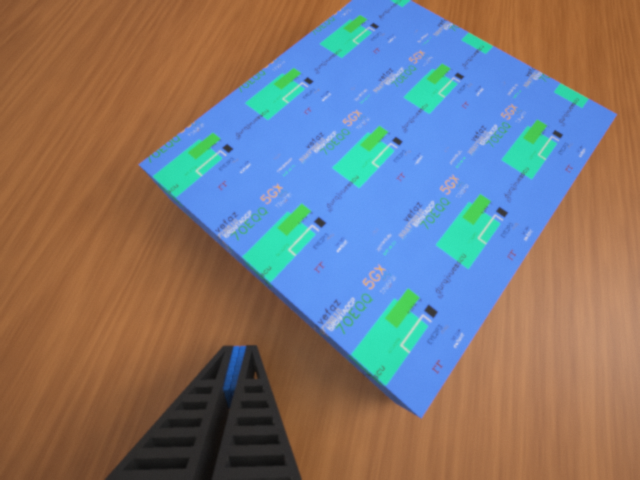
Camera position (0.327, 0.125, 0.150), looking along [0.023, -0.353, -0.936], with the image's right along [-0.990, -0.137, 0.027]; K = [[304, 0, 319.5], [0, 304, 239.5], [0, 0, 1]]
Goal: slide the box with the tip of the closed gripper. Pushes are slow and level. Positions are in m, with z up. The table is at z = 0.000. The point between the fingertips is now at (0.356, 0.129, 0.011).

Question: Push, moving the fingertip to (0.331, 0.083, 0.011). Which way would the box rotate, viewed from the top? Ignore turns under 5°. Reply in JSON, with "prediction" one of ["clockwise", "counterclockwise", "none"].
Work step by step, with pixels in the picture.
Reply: The push goes from (242, 355) to (315, 260).
In the picture, it goes mostly up.
The center of mass is at (384, 159). Projected to the push's height, it's at (381, 166).
The push's line passes through the center of mass.
Pushing up, through the center of mass, slides it with almost no turn.
Answer: {"prediction": "none"}

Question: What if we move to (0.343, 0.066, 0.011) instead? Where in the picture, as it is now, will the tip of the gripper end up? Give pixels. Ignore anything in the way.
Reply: (296, 224)
